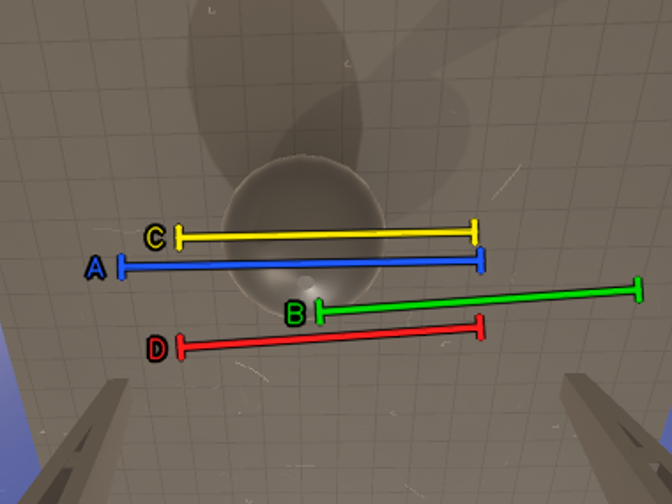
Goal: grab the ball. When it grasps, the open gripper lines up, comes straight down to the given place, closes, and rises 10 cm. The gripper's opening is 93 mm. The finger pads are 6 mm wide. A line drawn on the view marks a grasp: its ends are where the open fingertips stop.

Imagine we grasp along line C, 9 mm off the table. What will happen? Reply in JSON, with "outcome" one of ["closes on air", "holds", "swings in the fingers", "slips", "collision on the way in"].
{"outcome": "holds"}
